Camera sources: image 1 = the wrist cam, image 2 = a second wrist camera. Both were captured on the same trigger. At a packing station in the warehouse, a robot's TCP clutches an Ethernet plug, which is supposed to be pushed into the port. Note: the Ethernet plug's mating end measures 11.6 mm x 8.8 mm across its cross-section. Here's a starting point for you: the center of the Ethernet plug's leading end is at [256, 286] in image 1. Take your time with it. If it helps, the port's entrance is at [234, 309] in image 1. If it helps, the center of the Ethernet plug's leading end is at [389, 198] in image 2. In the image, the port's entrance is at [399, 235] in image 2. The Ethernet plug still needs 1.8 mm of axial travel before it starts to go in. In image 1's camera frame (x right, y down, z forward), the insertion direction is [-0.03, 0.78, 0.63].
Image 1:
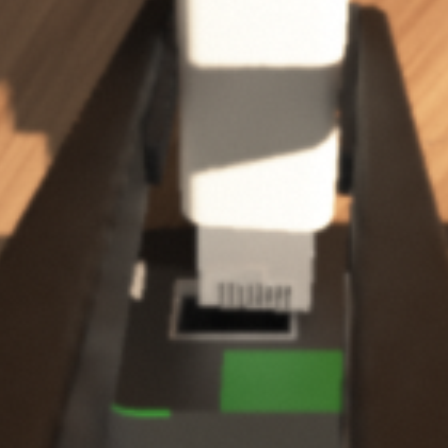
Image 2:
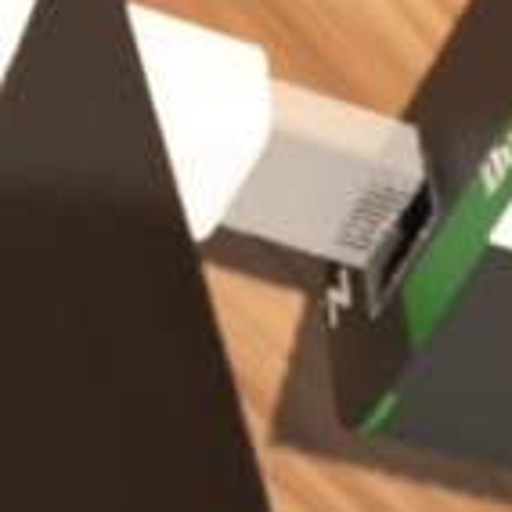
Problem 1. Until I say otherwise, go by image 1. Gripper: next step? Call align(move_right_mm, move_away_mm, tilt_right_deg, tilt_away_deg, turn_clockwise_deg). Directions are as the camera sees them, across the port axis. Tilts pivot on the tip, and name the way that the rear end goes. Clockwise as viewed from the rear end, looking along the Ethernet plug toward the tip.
align(-2.5, -1.5, -2, 0, -2)
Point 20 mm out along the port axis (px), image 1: [228, 175]
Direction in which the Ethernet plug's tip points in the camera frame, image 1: [-0.07, 0.77, 0.63]
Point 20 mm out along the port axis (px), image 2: [186, 174]
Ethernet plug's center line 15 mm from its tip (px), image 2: [233, 147]
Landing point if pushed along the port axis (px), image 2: [408, 204]
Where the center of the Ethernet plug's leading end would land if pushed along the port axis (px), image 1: [257, 297]
